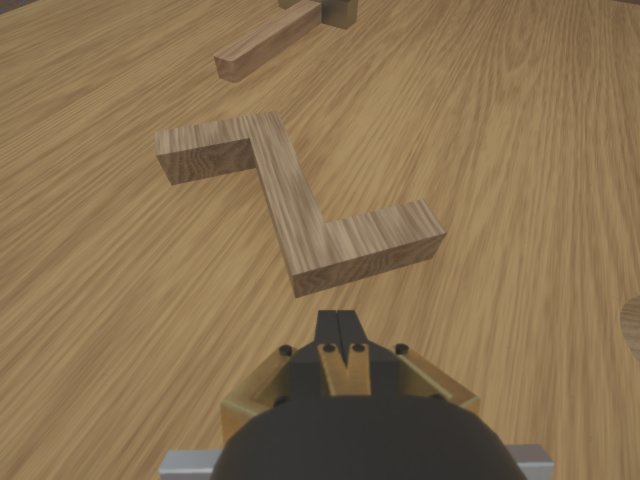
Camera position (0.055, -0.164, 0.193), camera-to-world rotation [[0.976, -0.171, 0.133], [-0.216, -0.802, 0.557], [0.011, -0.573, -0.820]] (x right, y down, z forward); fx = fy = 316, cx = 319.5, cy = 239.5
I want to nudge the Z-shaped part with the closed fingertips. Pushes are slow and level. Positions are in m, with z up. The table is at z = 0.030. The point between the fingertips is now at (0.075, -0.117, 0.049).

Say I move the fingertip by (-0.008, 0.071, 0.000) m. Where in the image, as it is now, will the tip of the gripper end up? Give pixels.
(293, 215)

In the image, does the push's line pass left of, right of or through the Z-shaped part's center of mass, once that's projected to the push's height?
Through it

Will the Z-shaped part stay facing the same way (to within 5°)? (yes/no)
yes
